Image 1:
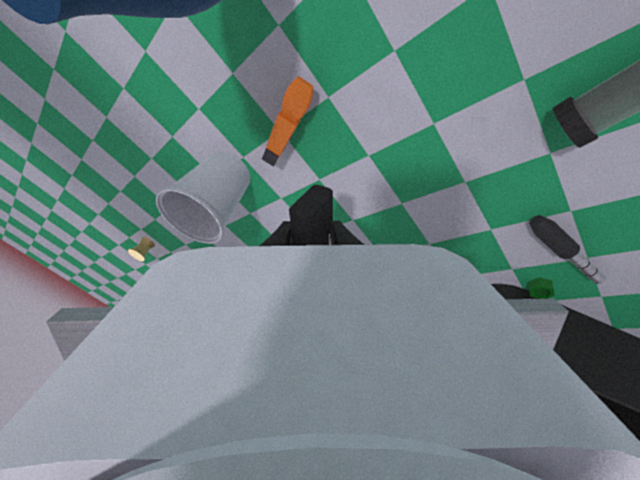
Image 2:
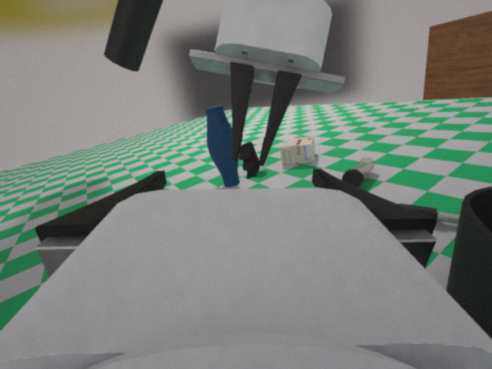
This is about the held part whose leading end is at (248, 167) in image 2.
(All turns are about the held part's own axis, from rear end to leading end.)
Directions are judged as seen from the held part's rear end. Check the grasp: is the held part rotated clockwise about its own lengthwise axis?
yes
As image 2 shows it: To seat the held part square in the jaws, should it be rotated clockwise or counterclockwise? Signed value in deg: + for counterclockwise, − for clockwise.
-31
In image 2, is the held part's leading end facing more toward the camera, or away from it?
toward
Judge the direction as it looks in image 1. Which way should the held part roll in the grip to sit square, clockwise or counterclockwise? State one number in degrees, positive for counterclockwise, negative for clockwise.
31
